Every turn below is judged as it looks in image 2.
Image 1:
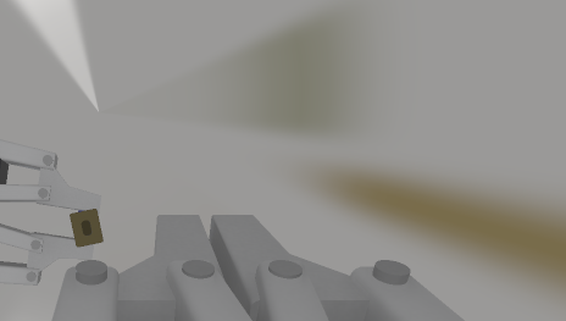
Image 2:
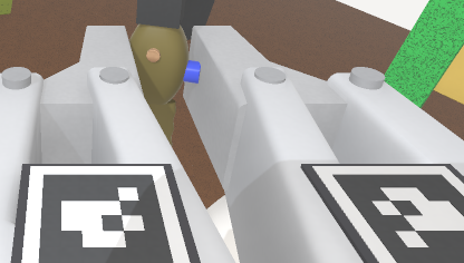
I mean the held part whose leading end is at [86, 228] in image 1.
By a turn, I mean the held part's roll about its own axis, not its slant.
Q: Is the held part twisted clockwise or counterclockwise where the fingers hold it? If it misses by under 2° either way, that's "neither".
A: clockwise

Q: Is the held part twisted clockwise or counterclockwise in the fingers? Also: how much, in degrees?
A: 20° clockwise

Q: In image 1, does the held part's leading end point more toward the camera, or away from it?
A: toward

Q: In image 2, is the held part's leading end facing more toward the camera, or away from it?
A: away
